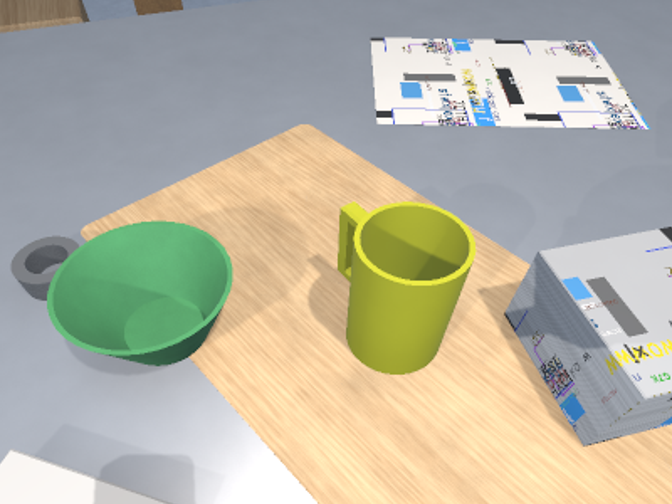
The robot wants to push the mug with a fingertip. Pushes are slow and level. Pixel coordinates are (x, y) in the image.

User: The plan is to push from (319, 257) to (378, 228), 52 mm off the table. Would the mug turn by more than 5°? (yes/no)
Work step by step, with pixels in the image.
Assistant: In the image, it goes mostly right.
The center of mass is at (394, 294). Projected to the push's height, it's at (397, 280).
The push's line passes above the center of mass.
Pushing right, above the center of mass, turns it clockwise.
Answer: yes
